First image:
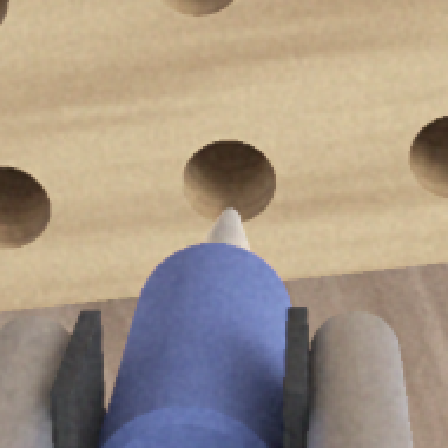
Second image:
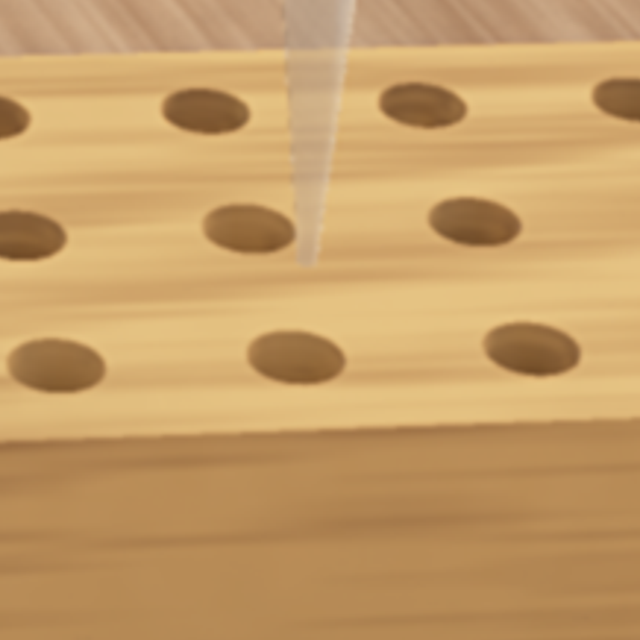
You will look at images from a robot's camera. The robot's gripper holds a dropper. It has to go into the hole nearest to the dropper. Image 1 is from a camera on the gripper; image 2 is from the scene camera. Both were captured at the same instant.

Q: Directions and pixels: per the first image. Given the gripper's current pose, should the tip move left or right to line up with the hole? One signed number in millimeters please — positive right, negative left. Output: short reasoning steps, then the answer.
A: Tip at (229, 217), hole at (228, 182)
Gap along the axis ≈ 10.9 mm
Pushed straight in, it lands at (231, 171)
Its miss has a component of 1.8 px right
Scale that way ≈ 8.84 px/mm
Offset = 1.8 / 8.84 = 0.2 mm
Answer: -0.2
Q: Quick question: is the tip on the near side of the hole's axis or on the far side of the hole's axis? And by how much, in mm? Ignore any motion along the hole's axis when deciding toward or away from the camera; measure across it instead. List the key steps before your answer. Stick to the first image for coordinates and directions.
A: The first image: tip at (229, 217), hole at (228, 182)
The second image: tip at (306, 263), hole at (295, 357)
Let g be the gap along the axis, d the offset away from the first image's camera, and s the offset to the right in the first image
s ≈ 0.2 mm
In the first image it looks 3.8 mm out along the axis: 0.46 g + 0.89 d = 3.8
In the second image it looks 9.9 mm out along the axis: 0.84 g - 0.54 d + 0.06 s = 9.9
Solving: g = 10.9 mm, d = -1.4 mm
Answer: 1.4 mm to the near side
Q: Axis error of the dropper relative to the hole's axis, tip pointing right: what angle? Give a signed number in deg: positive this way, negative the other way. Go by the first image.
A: 2
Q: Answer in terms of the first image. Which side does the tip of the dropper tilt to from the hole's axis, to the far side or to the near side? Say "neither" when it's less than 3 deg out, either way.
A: far side
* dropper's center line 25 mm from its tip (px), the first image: (221, 273)
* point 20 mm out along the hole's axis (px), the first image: (226, 269)
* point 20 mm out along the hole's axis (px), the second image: (312, 196)
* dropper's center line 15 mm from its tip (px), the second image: (312, 126)
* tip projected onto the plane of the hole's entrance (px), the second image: (297, 350)
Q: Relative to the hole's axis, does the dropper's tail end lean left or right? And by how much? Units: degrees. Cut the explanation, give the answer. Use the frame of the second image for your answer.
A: 3 deg left
